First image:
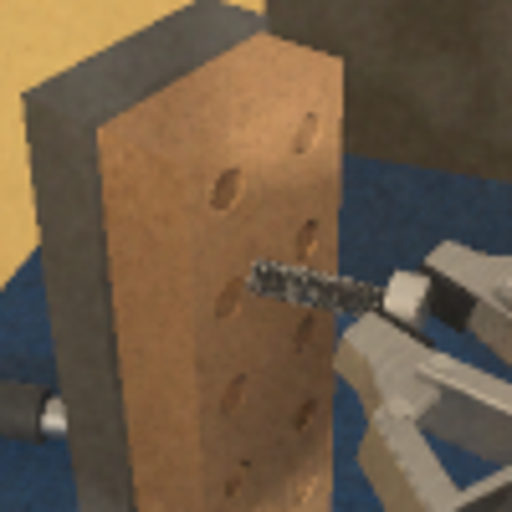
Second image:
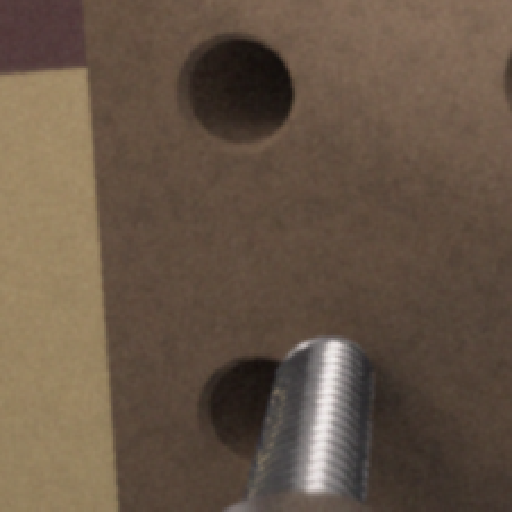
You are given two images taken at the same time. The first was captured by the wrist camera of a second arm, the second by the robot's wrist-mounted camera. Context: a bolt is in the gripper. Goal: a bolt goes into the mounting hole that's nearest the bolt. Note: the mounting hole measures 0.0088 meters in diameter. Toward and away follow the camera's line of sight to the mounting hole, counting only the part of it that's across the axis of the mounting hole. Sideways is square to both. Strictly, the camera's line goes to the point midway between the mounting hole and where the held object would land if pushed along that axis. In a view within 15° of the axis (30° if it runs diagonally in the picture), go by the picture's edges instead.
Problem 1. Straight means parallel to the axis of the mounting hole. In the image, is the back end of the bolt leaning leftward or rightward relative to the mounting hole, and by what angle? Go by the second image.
Rightward, 13°

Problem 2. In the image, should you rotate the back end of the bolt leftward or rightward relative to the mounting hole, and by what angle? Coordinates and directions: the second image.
Leftward, 13°

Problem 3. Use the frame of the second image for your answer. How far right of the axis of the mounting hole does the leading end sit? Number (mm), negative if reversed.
2.4

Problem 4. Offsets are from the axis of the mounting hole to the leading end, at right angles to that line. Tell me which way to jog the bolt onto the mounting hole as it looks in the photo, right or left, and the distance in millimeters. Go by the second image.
Left, 2.4 millimeters

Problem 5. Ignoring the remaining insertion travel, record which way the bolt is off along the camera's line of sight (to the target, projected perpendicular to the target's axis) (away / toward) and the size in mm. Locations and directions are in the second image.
Toward, 6.6 mm

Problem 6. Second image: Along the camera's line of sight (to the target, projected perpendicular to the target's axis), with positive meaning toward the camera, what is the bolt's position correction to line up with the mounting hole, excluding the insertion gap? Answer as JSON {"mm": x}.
{"mm": -6.6}

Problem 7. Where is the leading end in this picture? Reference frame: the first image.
[253, 275]

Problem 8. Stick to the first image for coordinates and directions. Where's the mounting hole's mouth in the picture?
[231, 300]

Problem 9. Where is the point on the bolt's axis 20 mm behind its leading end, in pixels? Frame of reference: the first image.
[346, 296]

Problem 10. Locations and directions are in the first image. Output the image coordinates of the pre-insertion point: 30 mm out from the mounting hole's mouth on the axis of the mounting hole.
[351, 357]

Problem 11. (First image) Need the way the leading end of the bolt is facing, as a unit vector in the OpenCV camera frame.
[-0.96, -0.18, 0.23]

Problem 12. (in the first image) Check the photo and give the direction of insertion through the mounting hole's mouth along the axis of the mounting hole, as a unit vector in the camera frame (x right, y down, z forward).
[-0.83, -0.30, 0.47]

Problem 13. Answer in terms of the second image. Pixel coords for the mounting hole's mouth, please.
[258, 414]

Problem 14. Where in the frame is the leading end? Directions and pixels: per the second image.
[325, 380]

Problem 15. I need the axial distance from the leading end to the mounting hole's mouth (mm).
1.2

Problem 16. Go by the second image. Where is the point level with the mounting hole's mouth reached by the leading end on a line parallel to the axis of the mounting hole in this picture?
[330, 373]

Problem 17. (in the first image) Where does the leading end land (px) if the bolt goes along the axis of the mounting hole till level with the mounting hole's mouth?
[249, 273]

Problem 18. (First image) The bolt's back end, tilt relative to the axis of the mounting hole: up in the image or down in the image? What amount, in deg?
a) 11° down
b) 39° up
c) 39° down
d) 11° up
d

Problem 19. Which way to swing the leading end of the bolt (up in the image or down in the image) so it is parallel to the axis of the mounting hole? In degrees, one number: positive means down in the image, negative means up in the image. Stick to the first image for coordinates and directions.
-11
